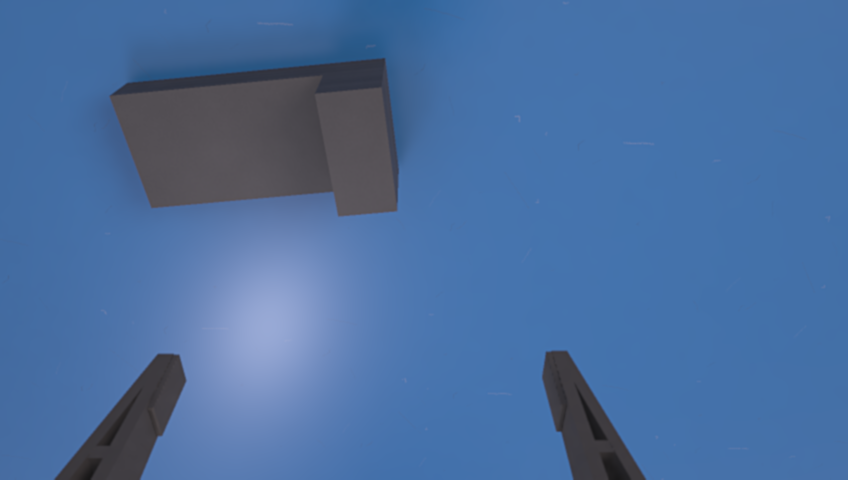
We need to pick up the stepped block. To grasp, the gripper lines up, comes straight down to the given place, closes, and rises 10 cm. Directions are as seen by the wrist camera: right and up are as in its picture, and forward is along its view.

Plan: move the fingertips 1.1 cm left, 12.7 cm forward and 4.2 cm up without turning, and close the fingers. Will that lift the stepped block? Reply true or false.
false

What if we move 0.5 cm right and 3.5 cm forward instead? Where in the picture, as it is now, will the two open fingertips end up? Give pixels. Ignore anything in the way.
(252, 341) and (534, 338)

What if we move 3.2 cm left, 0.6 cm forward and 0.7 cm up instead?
(51, 328) and (398, 326)
